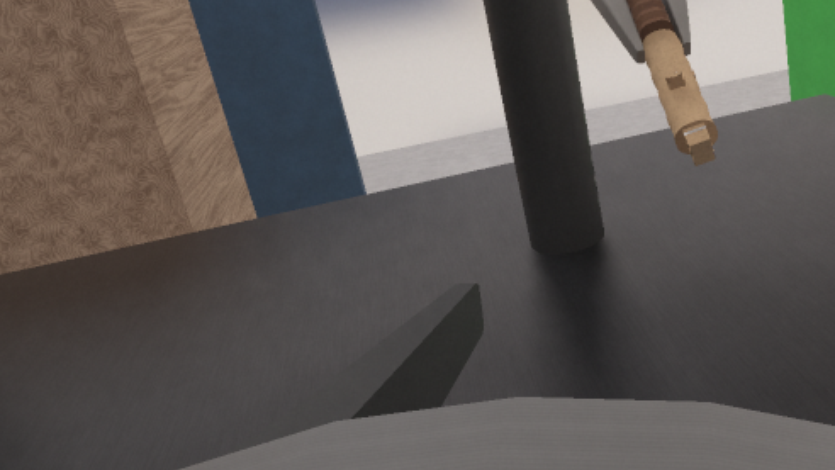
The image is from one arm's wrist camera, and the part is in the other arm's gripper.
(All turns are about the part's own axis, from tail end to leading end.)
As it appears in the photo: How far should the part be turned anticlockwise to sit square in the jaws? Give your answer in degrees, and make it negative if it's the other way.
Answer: -12
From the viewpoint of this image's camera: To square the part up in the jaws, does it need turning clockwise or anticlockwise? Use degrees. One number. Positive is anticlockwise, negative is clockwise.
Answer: -12
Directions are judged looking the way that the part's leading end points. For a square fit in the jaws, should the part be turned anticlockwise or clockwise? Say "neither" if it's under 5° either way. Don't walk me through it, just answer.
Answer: Anticlockwise
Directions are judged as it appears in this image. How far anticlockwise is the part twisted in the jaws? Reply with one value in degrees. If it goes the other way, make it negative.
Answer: +12
